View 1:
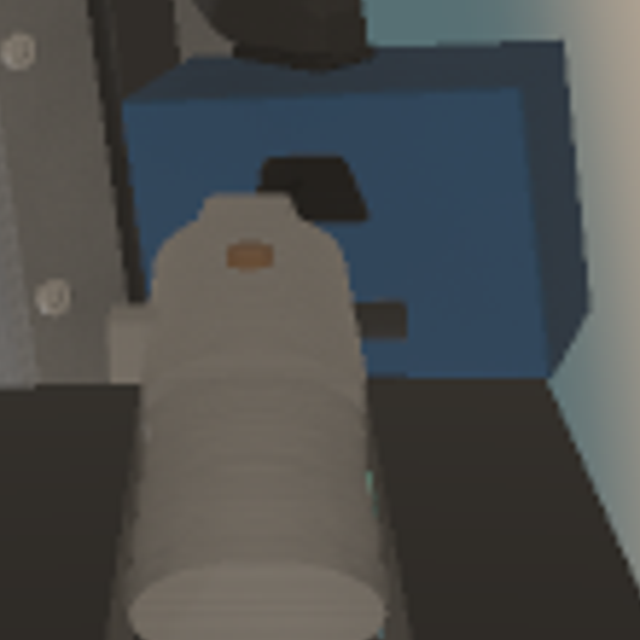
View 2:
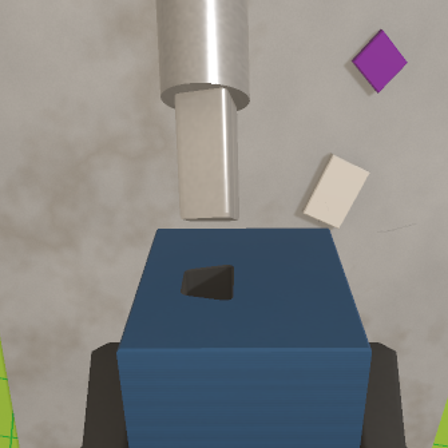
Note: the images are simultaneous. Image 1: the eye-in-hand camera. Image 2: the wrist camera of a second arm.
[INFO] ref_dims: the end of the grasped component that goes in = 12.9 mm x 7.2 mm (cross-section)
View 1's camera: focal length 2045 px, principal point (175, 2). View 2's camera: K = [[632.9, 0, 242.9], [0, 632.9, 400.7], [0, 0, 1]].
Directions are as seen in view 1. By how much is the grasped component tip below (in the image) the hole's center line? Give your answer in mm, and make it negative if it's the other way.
1.2
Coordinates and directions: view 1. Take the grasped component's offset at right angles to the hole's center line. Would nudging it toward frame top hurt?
No
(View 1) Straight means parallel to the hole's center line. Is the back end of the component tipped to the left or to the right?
right
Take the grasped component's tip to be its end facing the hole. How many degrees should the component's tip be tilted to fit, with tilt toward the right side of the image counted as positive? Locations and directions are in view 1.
20.2°
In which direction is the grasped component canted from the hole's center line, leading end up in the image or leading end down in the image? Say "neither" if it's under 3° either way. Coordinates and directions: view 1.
Down
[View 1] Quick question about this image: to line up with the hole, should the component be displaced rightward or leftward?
It should be displaced rightward.
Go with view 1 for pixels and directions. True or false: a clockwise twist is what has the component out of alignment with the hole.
True
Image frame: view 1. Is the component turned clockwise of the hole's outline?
Yes.
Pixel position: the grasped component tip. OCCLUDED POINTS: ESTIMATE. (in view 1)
(248, 227)
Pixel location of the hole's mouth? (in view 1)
(307, 190)
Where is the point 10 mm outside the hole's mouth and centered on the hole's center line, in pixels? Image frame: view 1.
(277, 217)
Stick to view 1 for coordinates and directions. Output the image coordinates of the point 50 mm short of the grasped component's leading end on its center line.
(252, 386)
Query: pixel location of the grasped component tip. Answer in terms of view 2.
(210, 219)
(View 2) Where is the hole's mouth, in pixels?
(207, 281)
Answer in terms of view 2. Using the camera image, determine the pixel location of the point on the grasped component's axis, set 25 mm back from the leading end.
(203, 23)
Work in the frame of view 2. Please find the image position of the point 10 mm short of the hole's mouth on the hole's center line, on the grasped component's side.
(205, 217)
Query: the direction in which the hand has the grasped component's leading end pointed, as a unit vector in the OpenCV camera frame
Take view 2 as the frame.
[0.02, 0.97, 0.23]
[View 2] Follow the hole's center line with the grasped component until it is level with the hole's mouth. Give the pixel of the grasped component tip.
(212, 290)
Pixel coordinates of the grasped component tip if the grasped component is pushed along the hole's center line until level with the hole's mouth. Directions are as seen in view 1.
(281, 197)
